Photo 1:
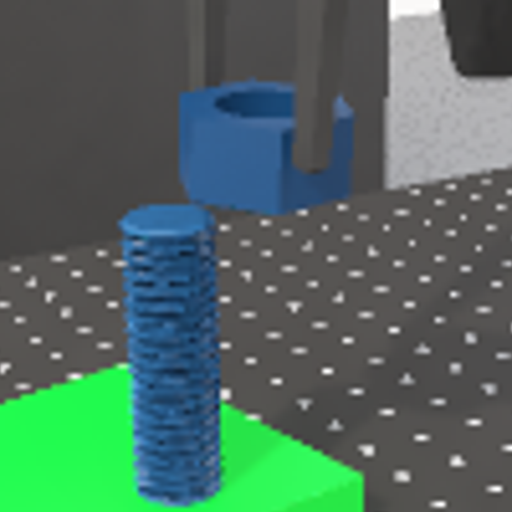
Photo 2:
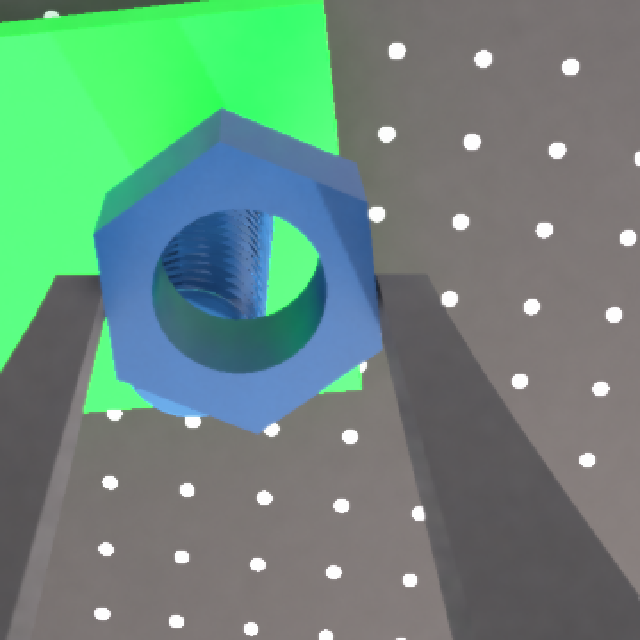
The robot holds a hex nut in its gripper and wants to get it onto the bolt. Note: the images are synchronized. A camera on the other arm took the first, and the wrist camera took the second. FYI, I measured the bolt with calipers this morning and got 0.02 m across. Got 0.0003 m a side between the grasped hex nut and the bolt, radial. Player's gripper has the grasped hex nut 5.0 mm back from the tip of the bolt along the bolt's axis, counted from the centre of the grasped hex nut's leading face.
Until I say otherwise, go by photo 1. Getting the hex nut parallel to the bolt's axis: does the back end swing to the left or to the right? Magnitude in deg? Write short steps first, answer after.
Leading end at (262, 185)
10 mm back along its center line: (264, 138)
If it were straight, that would be at (261, 137)
The difference has a component of 2.5 px to the right
At about 4.99 px/mm, that's 2.5 / 4.99 = 0.5 mm
Its back end leans asin(0.5 / 10) = 3° that way, so its leading end points to the left
=> 3° left
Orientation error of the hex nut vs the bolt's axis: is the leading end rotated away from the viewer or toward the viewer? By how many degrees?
2° away
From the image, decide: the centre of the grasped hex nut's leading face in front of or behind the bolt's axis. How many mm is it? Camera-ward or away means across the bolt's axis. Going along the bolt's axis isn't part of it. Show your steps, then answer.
Photo 1: leading end at (262, 185), bolt at (168, 217)
Photo 2: leading end at (239, 245), bolt at (189, 356)
Let g be the gap along the axis, d the offset away from photo 1's camera, and s the offset to the right in photo 1
s ≈ 19.3 mm
In photo 1 it looks 5.5 mm out along the axis: 0.95 g + 0.31 d - 0.01 s = 5.5
In photo 2 it looks 3.5 mm across the axis (right is positive): -0.94 d + 0.33 s = 3.5
Solving: g = 5.0 mm, d = 3.1 mm
=> 3.1 mm behind
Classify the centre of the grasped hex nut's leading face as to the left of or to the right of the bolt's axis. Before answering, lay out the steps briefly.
Leading end at (262, 185), bolt at (168, 217)
Gap along the axis ≈ 5.0 mm
Pushed straight on, it lands at (262, 209)
Its miss has a component of 94.6 px to the right
Scale that way ≈ 4.89 px/mm
Offset = 94.6 / 4.89 = 19.3 mm
=> right
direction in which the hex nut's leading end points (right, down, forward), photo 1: [0.00, 0.90, 0.44]
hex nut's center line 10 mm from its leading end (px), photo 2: (239, 272)
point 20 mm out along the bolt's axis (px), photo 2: (175, 425)
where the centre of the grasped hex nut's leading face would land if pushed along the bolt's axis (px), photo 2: (241, 231)
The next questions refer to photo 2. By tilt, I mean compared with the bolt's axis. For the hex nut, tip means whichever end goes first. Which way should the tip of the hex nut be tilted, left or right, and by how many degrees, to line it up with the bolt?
Right, 3 degrees
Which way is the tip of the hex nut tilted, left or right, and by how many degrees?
Left, 3 degrees
